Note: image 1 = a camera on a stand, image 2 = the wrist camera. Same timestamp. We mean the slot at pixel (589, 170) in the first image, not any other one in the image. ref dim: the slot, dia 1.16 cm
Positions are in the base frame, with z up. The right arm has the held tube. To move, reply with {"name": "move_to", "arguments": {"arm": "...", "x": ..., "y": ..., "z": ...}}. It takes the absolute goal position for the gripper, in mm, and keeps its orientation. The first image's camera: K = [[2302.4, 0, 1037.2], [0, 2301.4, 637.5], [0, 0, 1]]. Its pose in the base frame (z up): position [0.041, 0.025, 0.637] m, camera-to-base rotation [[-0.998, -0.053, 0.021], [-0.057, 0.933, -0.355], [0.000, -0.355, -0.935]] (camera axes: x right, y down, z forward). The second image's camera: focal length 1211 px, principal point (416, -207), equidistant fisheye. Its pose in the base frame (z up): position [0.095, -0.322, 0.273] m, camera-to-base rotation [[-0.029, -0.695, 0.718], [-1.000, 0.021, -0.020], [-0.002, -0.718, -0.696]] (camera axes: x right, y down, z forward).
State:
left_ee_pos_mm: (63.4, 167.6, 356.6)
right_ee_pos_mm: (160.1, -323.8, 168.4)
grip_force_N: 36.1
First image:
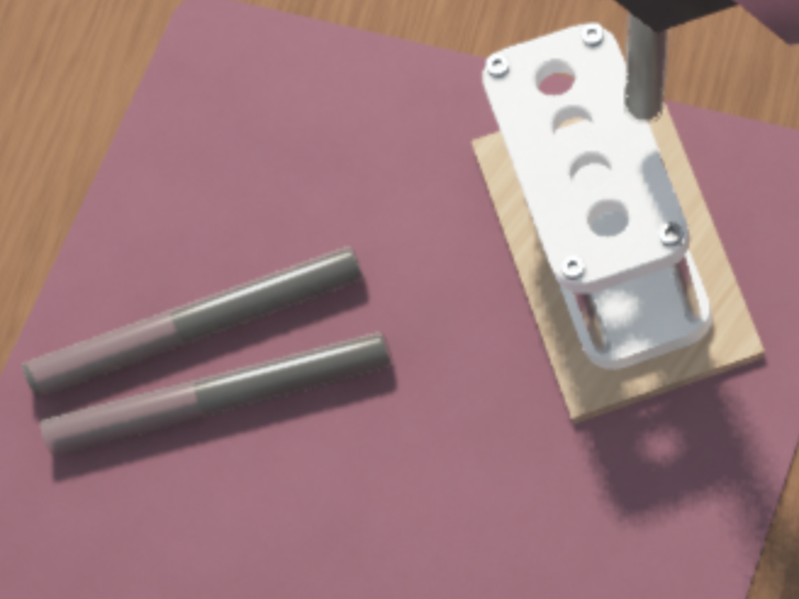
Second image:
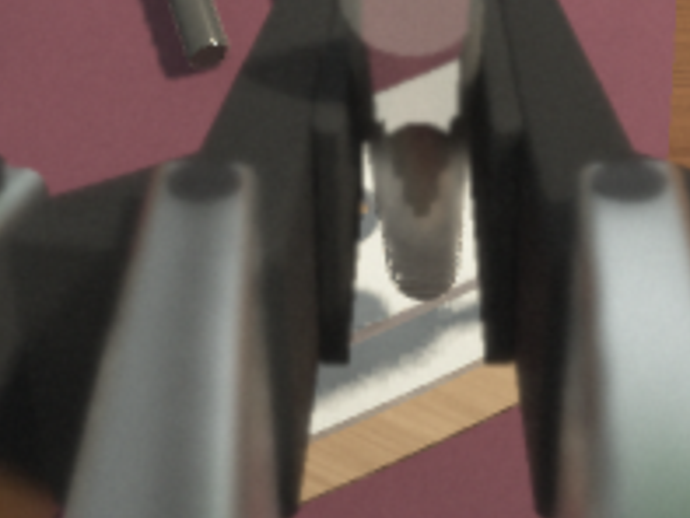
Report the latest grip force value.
36.1 N

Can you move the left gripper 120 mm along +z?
{"name": "move_to", "arguments": {"arm": "left", "x": 63.4, "y": 167.6, "z": 476.6}}

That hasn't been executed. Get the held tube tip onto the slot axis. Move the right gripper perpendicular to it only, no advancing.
{"name": "move_to", "arguments": {"arm": "right", "x": 175.2, "y": -311.0, "z": 168.4}}
